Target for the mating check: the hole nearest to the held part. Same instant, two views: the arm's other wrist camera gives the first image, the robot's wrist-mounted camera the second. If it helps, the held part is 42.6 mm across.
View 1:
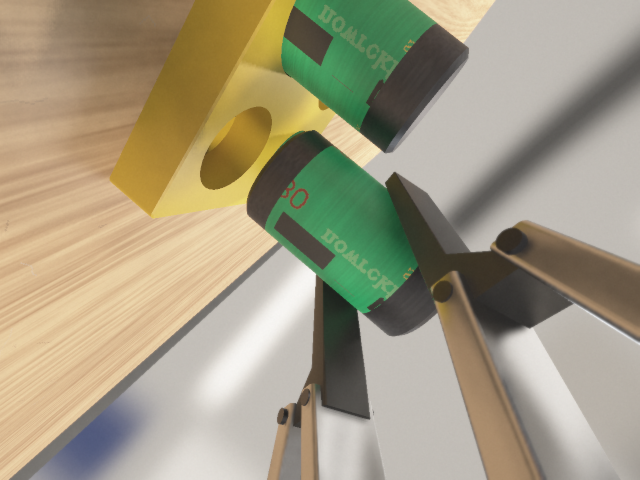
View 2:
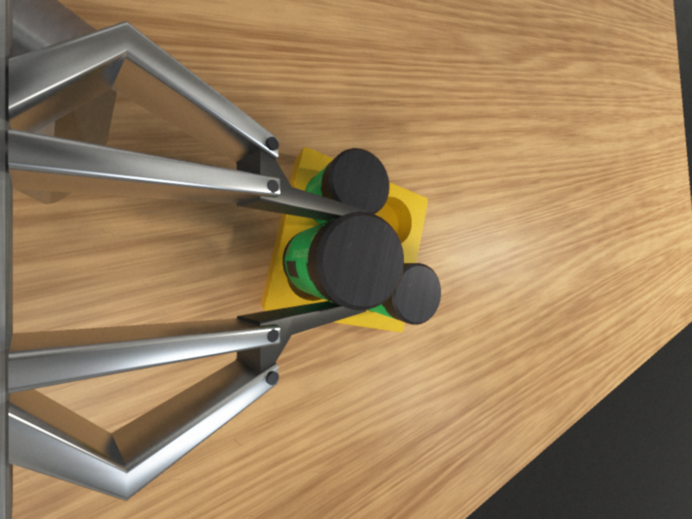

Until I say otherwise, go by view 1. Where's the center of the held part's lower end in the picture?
(280, 173)
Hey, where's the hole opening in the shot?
(238, 151)
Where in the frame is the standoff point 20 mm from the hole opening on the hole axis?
(272, 179)
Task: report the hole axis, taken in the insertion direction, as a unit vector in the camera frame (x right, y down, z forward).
[-0.76, -0.65, 0.05]
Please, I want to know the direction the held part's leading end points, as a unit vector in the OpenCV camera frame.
[-0.76, -0.65, 0.05]
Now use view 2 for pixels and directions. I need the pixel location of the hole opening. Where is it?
(314, 272)
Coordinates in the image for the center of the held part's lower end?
(313, 260)
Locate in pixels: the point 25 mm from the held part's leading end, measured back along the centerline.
(326, 260)
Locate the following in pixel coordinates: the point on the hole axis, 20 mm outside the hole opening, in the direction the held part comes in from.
(323, 273)
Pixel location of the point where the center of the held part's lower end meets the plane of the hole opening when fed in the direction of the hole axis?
(303, 260)
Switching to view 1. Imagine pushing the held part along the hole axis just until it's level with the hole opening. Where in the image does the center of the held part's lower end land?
(234, 134)
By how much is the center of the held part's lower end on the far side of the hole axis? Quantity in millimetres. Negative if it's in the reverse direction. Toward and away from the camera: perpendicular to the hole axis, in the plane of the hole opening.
-11.8
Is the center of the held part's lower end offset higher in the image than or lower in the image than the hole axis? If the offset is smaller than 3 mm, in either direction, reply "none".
higher
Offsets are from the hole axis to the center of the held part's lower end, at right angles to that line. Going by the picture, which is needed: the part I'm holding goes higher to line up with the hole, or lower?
lower
